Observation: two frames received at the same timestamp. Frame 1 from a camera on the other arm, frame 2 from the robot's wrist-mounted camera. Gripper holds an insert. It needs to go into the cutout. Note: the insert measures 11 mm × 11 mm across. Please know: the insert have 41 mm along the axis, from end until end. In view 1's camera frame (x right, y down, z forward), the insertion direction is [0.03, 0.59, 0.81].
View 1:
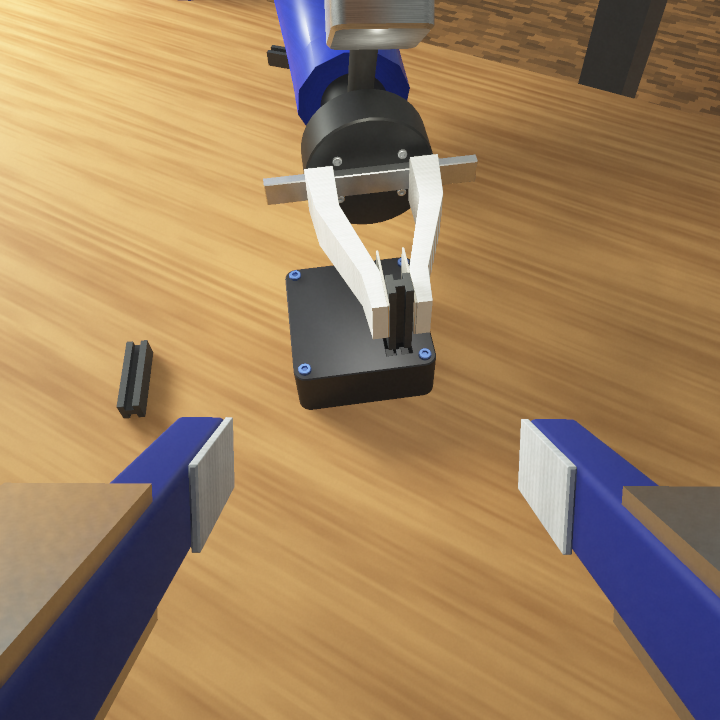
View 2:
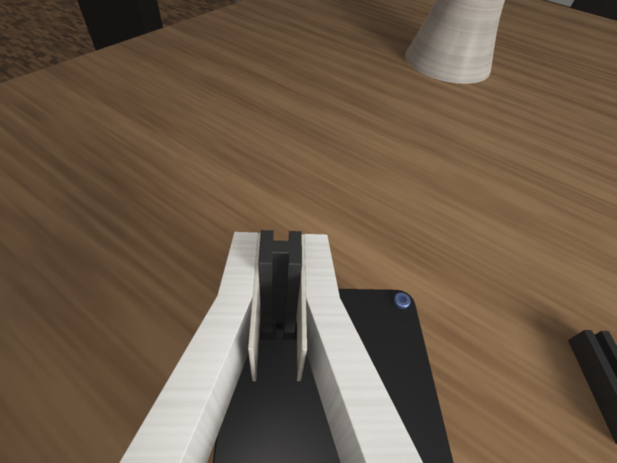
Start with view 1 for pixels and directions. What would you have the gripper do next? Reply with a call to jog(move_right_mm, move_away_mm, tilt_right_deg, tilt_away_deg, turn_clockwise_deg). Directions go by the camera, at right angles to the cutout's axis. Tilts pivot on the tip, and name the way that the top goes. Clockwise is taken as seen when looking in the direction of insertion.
jog(-0.2, -0.2, 0, 0, 0)
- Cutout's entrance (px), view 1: (397, 343)
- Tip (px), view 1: (398, 339)
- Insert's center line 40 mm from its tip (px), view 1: (399, 283)
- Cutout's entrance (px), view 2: (279, 321)
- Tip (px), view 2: (278, 317)
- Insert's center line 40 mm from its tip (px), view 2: (280, 248)
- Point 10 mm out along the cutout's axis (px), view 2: (279, 308)
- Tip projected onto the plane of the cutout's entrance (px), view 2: (278, 321)
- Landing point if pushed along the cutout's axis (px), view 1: (398, 343)
